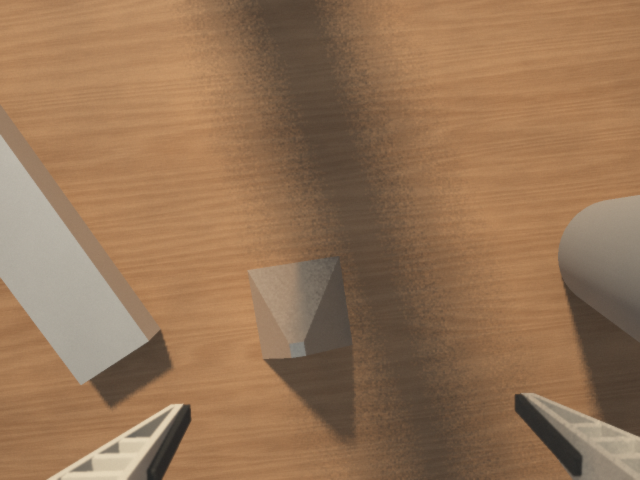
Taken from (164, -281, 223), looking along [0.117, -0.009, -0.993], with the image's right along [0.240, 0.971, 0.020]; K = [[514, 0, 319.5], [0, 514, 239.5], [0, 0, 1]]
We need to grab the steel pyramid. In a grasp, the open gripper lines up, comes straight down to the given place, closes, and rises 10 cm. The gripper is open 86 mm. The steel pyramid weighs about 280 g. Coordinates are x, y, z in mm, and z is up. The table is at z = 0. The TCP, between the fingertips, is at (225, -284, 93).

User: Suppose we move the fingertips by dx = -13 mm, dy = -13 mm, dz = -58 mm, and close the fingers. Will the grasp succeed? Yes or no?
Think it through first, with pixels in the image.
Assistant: Open fingertips: (183, 319) and (412, 313)
Their height above the table: 34 mm
Way in: clear.
The fingers overlap it by 21 mm from their tips.
Width at the pads: 18 mm
Once gripped, the pads press on it about 20° from head-on.
Weight: about 280 g
Center of mass: (299, 317), 5 mm horizontally from the middle of where it's gripped
The pads can hold that.
Answer: Yes
